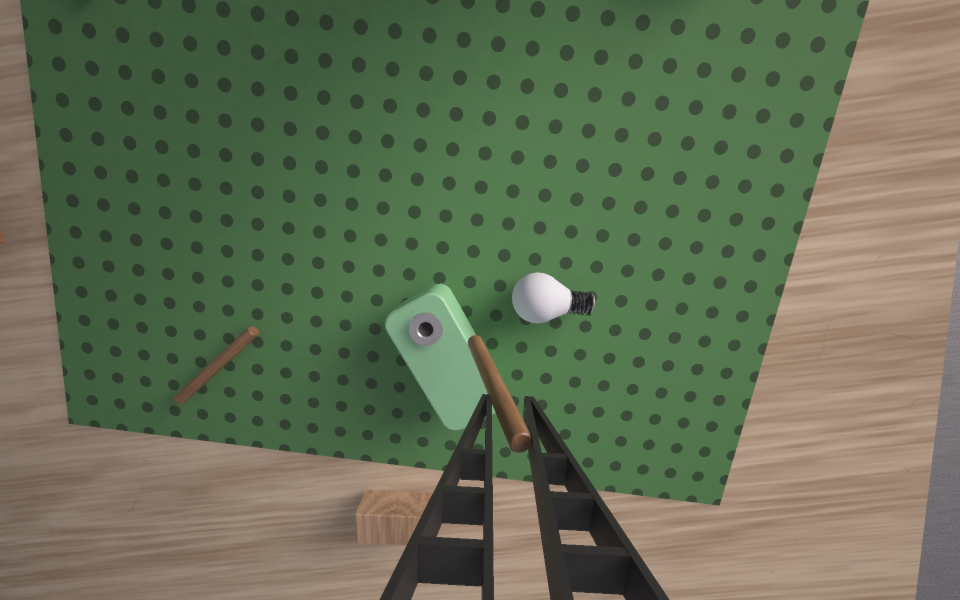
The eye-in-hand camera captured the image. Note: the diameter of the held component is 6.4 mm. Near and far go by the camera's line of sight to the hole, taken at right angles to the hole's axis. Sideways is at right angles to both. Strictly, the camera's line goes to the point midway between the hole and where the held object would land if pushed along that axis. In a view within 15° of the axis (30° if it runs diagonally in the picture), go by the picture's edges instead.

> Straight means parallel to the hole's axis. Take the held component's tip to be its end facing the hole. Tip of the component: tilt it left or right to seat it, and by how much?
Right by 15.1°
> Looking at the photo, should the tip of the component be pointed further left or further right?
It should be pointed further right.
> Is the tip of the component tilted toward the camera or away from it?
toward
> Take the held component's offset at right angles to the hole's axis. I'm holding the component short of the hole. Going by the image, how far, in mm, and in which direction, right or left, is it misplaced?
22.0 mm, right
